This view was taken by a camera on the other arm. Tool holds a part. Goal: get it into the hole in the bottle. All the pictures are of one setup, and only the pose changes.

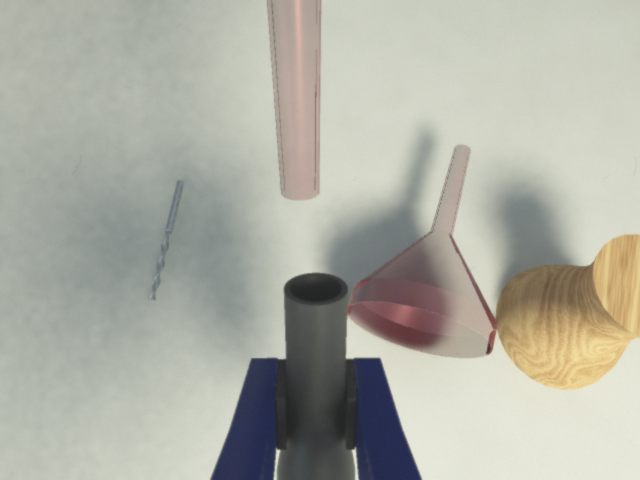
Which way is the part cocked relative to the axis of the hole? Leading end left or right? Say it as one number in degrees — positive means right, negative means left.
+1

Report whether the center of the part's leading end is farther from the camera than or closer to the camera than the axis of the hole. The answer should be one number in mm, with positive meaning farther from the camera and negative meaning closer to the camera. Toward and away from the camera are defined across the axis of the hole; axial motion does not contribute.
+4

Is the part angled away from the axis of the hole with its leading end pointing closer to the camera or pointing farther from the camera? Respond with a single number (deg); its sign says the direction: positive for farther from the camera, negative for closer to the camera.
+4
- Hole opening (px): [315, 288]

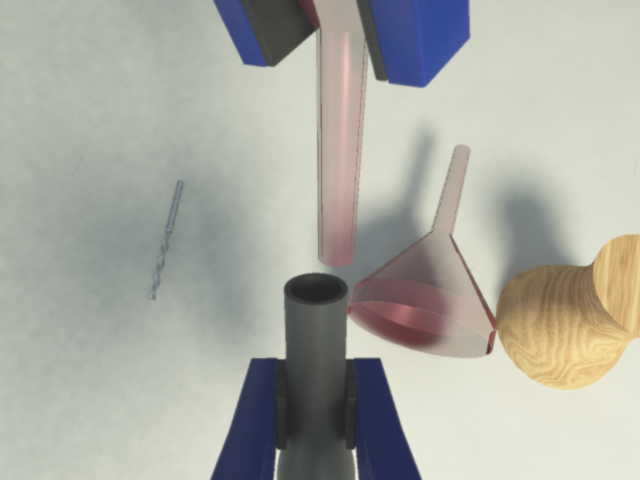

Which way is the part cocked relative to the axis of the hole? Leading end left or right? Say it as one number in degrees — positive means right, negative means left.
-1

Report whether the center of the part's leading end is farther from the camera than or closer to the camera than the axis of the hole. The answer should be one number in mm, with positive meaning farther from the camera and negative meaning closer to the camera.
+6

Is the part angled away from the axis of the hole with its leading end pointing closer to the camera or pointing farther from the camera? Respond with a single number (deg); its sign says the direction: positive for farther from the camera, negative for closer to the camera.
+1
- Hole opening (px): [315, 288]

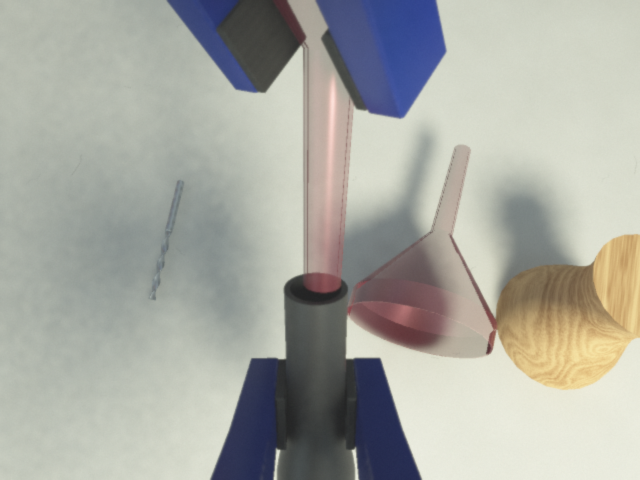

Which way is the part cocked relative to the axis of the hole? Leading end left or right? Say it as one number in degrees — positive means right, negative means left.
-2

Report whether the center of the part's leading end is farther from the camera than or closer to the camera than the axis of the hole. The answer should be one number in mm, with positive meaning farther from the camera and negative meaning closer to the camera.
-1

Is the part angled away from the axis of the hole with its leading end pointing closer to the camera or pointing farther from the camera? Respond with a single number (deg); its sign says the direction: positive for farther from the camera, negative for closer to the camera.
-4
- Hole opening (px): [315, 288]

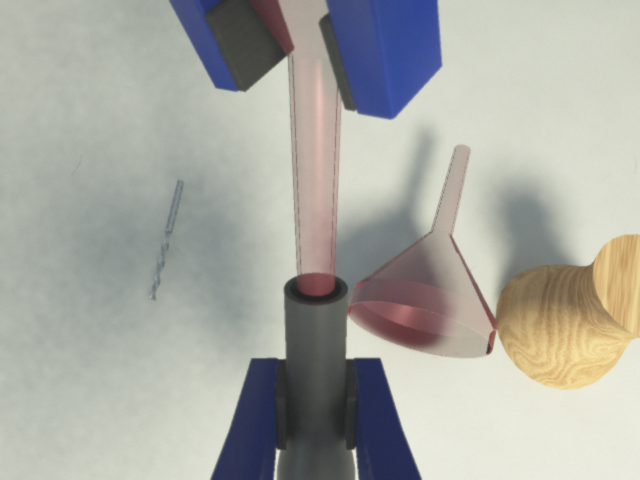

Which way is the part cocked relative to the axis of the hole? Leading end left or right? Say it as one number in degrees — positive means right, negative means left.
0

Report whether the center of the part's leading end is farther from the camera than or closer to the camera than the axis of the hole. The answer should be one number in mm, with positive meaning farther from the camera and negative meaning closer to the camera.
0

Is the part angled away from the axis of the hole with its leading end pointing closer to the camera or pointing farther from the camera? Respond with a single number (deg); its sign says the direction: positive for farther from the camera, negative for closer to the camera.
0
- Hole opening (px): [315, 288]

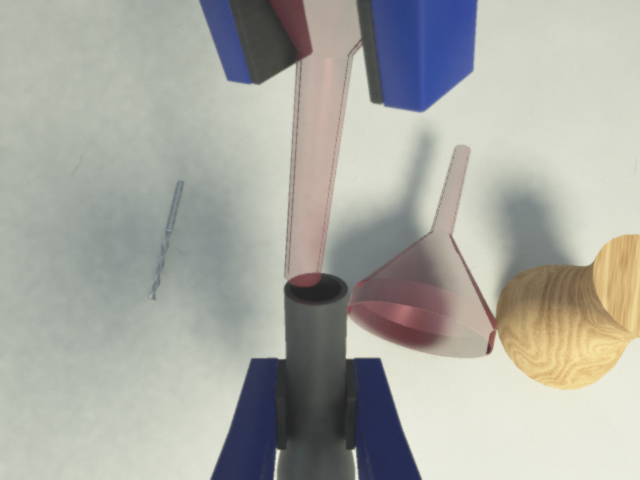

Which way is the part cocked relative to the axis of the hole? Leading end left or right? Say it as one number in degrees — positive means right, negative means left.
-6

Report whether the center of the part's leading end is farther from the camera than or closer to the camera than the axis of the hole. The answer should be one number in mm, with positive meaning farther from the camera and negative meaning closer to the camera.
+2

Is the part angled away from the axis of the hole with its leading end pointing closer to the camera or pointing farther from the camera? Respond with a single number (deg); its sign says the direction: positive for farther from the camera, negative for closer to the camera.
+5
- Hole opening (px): [315, 288]

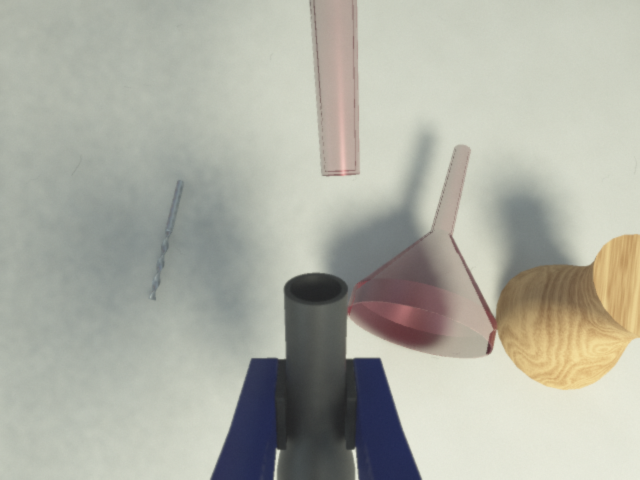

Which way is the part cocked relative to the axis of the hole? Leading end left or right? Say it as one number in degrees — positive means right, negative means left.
+3

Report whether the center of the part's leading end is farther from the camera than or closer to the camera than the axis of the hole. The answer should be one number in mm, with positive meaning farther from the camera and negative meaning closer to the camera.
+6

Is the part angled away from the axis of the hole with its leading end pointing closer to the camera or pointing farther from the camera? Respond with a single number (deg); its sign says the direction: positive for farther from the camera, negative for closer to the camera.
-15
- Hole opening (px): [315, 288]

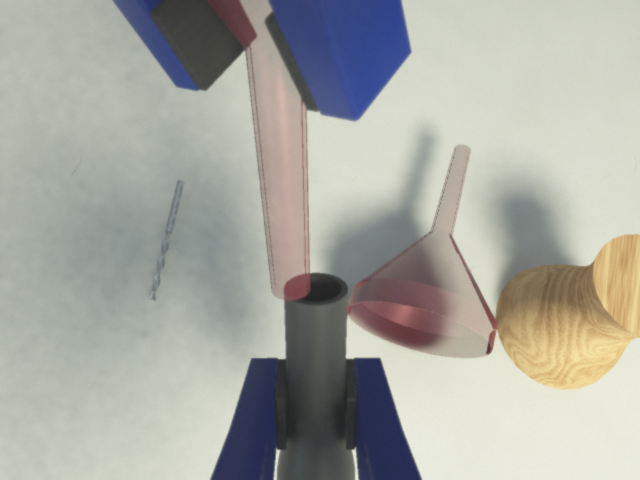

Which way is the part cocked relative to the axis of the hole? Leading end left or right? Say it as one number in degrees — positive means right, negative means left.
+2

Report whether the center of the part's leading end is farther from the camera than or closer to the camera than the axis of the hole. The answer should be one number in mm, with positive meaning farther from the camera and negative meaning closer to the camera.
-5

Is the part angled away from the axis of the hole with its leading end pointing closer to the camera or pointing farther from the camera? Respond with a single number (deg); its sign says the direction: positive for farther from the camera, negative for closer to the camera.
+3
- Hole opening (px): [315, 288]

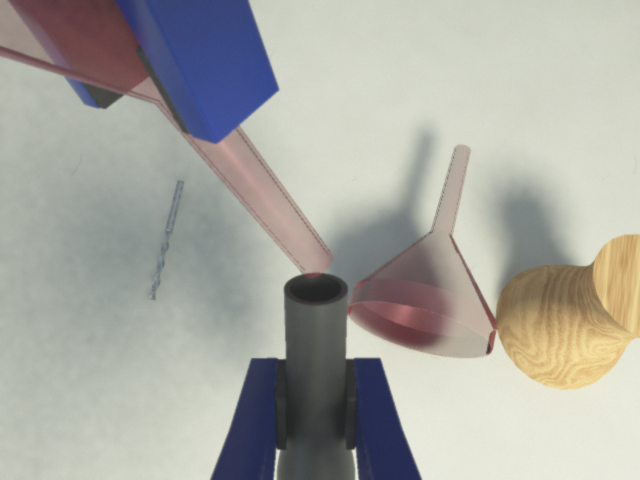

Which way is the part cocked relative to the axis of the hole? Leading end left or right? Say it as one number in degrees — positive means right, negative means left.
+32

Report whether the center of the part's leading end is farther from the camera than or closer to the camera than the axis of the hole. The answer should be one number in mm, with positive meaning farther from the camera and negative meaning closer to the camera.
+5

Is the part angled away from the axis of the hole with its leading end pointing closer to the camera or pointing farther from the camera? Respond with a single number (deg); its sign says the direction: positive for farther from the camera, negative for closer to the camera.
+11
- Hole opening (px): [315, 288]
